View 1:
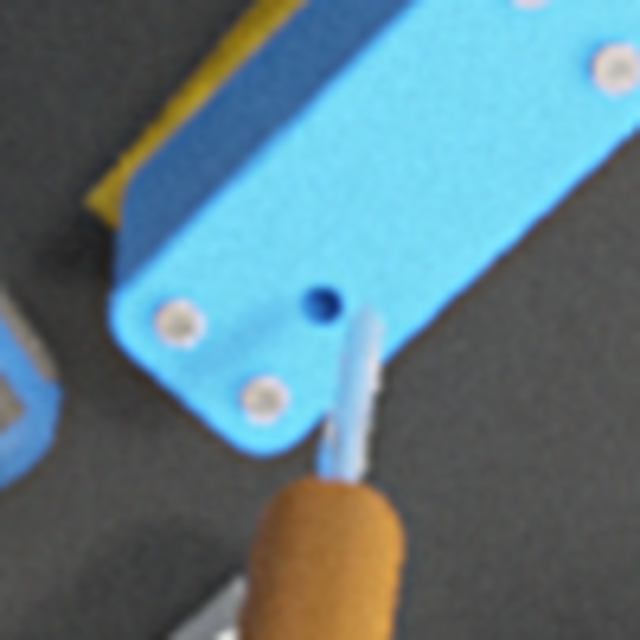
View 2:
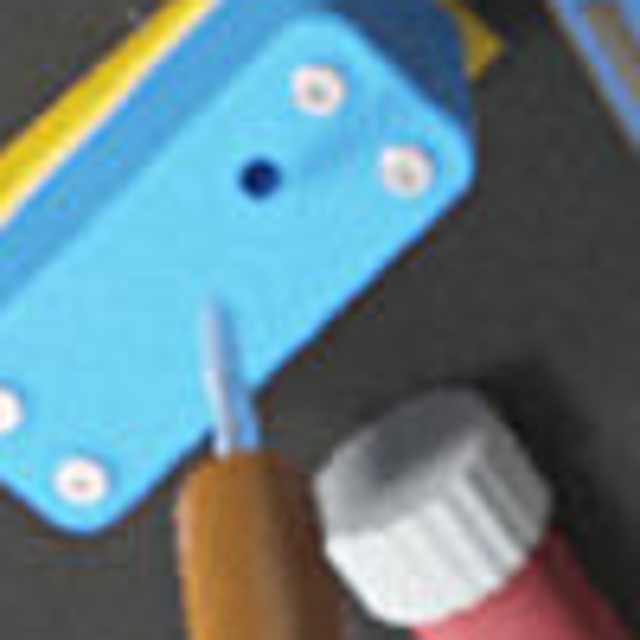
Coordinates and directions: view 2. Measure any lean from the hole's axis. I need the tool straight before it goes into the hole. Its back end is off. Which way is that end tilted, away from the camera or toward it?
Toward the camera.
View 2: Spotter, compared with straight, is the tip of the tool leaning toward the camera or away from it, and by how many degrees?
Away from the camera, 2°
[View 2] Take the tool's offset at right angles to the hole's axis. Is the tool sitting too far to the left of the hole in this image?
Yes
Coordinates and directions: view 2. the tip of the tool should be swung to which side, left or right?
right
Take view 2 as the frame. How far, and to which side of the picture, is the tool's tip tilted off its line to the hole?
6° to the left
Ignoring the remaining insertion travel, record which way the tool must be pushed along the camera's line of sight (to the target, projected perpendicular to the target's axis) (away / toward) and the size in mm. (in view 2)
Toward, 5.6 mm
